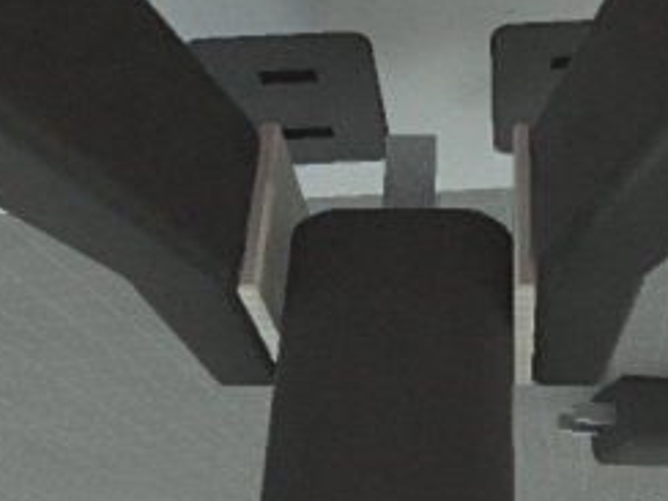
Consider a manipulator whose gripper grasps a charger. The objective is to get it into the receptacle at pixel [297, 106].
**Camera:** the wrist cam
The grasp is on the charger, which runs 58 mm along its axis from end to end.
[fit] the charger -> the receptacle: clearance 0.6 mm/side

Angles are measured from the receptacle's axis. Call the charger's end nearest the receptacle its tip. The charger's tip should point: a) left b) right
a
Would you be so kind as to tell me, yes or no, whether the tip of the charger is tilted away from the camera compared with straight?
Yes
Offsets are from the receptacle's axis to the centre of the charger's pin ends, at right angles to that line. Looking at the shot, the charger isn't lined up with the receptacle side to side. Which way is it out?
Right
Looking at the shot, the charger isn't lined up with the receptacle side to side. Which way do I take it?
Left
